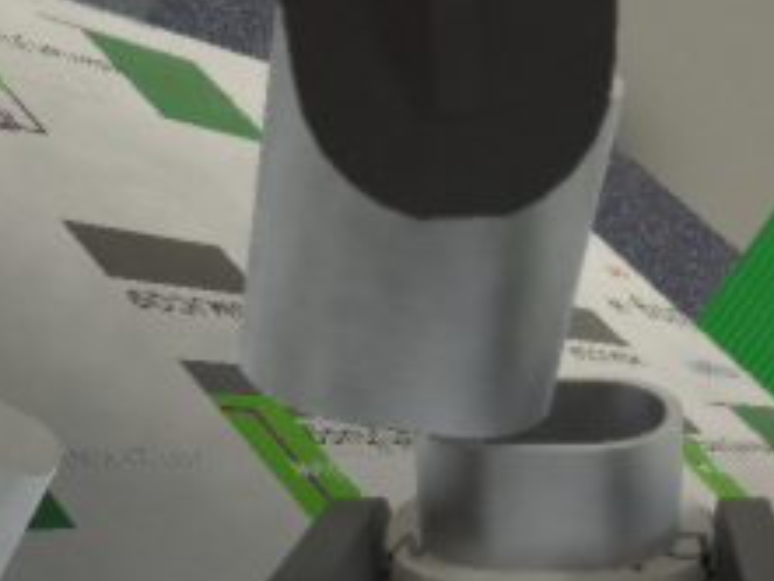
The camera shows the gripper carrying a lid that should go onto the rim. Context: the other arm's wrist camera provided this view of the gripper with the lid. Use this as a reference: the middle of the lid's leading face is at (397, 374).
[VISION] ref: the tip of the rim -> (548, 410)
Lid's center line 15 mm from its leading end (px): (423, 221)
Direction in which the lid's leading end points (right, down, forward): [-0.23, 0.84, 0.49]
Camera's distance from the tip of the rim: 13.2 cm
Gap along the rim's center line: 3.5 mm
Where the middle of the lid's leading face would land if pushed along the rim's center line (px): (399, 409)

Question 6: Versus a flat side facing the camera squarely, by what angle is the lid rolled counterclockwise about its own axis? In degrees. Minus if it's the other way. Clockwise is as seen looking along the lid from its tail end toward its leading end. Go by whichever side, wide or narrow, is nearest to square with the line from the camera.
5

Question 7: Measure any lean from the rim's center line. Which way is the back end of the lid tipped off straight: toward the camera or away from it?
The back end is tipped toward the camera.

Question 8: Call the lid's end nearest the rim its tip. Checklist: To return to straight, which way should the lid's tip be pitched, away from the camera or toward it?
The tip should be pitched 7° toward the camera.

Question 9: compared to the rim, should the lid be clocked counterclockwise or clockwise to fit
clockwise

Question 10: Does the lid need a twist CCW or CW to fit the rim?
It needs a 9° twist CW.

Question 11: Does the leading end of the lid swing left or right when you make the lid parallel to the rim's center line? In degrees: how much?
Right, 13 degrees

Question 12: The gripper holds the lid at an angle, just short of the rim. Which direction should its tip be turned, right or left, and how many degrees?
Right, 13 degrees
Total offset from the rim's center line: 13.9 mm
